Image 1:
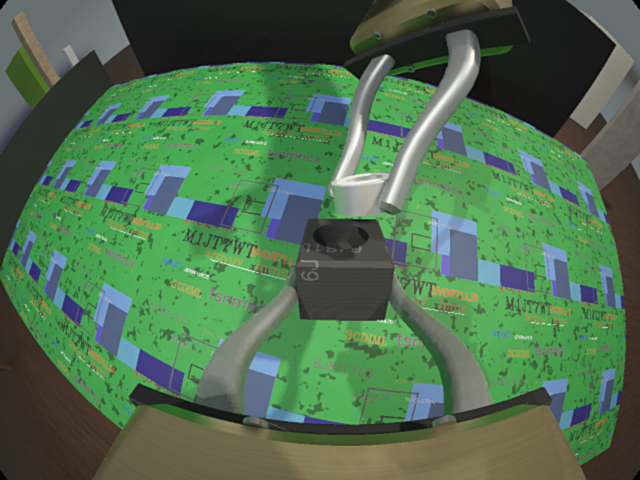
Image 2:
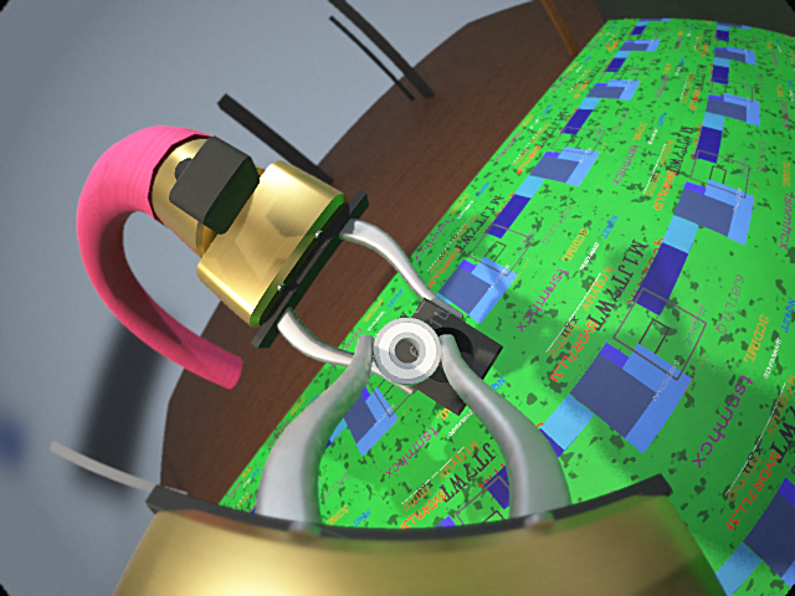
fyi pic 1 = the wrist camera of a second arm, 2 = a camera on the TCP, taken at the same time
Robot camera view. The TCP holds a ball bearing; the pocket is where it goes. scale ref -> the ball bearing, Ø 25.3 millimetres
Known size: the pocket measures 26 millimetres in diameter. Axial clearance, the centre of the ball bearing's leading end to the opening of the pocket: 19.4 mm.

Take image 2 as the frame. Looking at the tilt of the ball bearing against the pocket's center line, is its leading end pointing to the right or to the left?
left
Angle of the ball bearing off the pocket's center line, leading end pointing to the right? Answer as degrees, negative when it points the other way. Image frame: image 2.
-10
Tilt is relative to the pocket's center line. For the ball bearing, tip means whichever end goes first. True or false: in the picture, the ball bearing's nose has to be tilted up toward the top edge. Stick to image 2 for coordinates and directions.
True
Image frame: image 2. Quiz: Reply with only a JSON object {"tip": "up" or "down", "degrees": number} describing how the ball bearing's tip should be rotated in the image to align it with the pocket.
{"tip": "up", "degrees": 5}
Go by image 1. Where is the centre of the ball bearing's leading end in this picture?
x=368, y=205
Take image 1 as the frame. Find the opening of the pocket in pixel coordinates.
x=340, y=234
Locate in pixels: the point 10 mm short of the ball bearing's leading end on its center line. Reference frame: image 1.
x=364, y=180
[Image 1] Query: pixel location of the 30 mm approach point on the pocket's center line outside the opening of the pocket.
x=342, y=170
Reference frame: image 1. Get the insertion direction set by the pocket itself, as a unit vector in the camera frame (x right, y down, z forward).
[0.02, 0.88, 0.47]
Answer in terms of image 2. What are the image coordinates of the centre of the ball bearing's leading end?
x=405, y=354
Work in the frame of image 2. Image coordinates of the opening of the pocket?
x=446, y=354
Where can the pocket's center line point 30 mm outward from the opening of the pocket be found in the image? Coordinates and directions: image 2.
x=447, y=350
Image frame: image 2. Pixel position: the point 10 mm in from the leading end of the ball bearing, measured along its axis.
x=407, y=350
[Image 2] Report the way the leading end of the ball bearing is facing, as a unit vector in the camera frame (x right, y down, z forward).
[-0.04, 0.32, 0.95]
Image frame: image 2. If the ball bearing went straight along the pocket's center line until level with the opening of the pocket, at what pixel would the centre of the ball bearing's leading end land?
x=410, y=356
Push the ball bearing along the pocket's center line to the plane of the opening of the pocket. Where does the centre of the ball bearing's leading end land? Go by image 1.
x=364, y=249
